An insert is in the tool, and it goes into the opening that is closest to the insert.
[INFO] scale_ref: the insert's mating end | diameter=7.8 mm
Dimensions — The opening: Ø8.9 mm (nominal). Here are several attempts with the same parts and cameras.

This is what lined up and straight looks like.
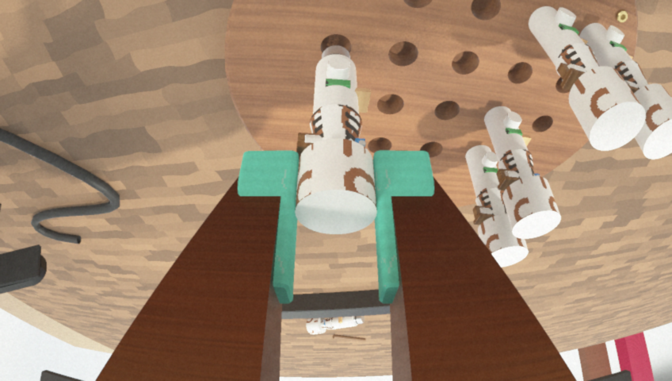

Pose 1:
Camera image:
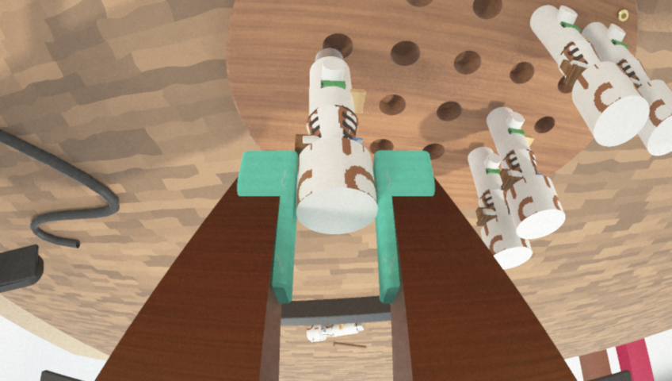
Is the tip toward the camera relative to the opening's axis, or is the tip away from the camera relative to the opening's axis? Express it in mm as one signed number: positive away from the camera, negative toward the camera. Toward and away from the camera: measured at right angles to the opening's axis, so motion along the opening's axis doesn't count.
1

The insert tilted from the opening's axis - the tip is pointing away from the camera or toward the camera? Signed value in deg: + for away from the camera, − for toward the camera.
0.0
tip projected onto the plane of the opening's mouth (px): (329, 50)
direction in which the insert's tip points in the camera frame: [-0.04, -0.79, 0.61]

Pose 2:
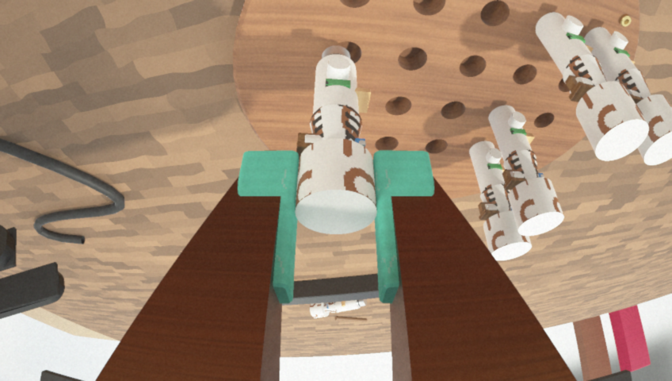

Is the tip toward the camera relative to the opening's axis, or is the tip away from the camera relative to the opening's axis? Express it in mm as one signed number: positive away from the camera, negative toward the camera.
-2

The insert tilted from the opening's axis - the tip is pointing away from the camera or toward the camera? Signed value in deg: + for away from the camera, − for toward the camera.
3.9
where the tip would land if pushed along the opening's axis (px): (335, 49)
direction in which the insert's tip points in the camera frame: [0.00, -0.81, 0.59]

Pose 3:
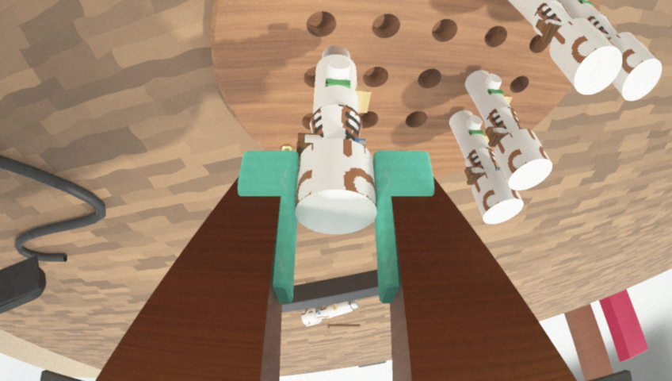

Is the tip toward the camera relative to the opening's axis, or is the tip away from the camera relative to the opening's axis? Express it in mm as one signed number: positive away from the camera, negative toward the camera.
4

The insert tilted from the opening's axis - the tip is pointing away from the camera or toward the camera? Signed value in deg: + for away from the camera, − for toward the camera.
2.1
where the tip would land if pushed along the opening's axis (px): (330, 34)
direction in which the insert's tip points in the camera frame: [0.00, -0.81, 0.59]

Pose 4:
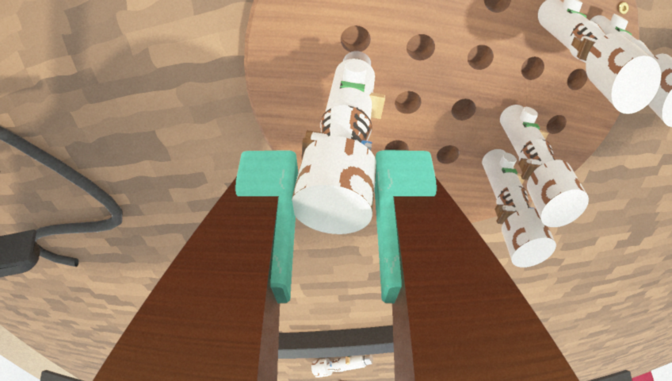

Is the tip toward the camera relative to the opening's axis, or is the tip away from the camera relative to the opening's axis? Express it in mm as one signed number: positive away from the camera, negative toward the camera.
4

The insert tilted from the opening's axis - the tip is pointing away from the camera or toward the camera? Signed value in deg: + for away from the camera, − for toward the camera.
-5.5
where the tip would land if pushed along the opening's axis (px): (355, 50)
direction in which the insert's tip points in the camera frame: [0.13, -0.77, 0.62]

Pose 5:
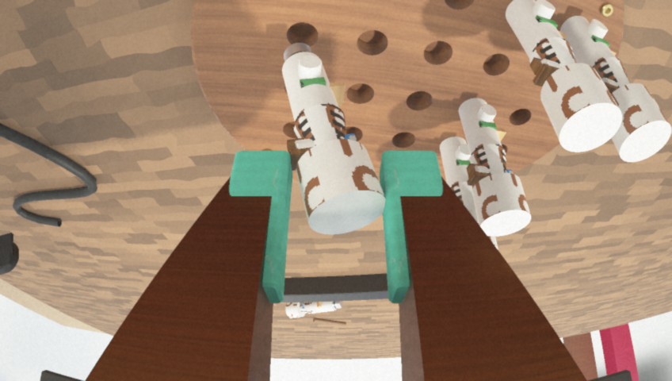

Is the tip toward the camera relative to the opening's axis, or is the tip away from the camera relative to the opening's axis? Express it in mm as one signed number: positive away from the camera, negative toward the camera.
2

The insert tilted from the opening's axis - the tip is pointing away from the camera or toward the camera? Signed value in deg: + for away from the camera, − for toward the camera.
2.5
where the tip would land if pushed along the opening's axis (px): (299, 42)
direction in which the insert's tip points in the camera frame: [-0.25, -0.81, 0.53]

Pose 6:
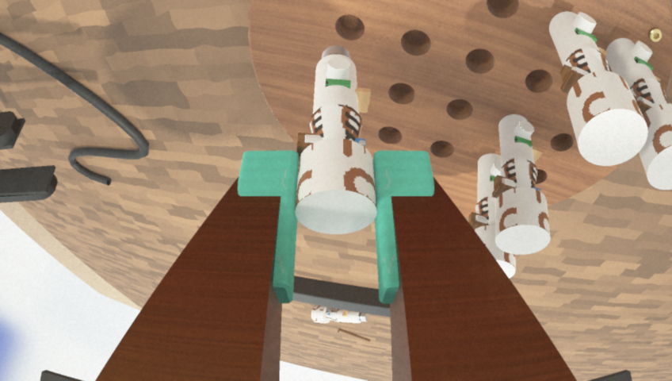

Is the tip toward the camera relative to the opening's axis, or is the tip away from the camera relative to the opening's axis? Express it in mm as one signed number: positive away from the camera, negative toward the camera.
4
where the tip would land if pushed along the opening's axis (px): (345, 36)
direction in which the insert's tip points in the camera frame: [0.00, -0.81, 0.59]

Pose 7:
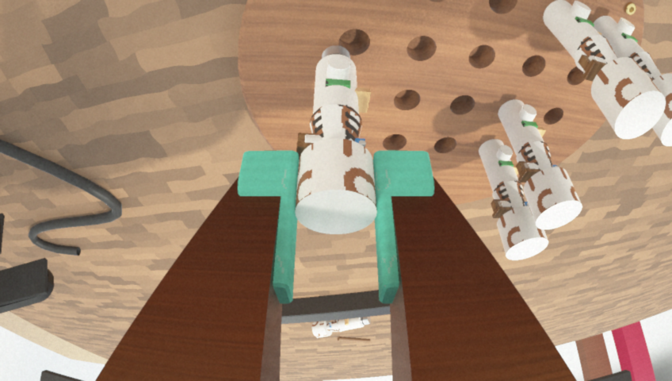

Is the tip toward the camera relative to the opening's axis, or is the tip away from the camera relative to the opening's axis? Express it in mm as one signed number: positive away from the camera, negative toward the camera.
2

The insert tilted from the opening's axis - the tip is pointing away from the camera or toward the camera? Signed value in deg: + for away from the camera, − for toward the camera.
0.0
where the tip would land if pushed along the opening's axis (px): (335, 49)
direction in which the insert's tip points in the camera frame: [0.00, -0.81, 0.59]
